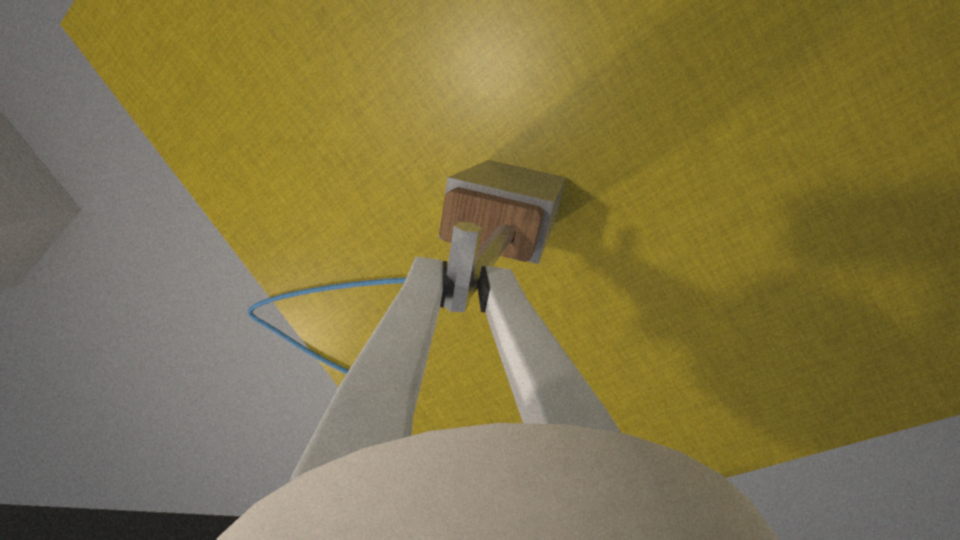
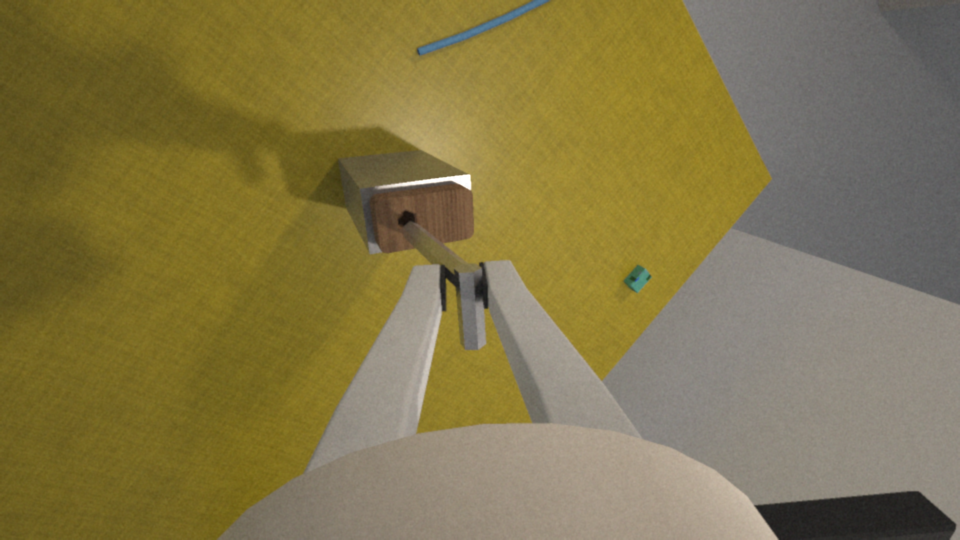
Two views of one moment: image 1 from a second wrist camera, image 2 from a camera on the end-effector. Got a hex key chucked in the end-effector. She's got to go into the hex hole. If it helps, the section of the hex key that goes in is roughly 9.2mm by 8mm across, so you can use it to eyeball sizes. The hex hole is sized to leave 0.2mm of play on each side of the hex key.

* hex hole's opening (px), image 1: [506, 235]
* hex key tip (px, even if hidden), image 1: [505, 232]
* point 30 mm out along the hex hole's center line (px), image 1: [493, 253]
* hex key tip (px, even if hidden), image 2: [411, 230]
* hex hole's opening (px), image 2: [406, 220]
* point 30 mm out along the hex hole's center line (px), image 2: [424, 240]
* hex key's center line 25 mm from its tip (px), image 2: [427, 244]
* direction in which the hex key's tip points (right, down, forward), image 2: [-0.41, -0.32, 0.85]
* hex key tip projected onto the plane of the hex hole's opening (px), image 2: [407, 226]
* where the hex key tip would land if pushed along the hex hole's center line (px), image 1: [507, 229]

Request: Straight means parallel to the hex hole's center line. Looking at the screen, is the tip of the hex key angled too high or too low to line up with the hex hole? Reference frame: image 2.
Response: Too low

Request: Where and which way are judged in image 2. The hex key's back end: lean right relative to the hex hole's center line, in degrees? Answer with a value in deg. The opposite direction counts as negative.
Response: 1

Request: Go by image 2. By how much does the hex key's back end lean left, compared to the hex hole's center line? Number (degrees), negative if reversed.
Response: -1

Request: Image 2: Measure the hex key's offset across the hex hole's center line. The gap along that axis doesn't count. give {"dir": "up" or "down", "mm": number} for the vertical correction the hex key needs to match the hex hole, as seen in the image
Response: {"dir": "up", "mm": 3}

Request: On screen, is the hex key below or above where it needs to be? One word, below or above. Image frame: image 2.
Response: below

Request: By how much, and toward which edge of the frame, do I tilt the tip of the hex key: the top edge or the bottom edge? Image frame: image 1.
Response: 3° toward the bottom edge

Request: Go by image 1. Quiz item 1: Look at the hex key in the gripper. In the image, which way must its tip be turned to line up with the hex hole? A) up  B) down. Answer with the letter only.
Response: B

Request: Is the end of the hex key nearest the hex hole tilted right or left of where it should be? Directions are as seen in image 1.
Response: right
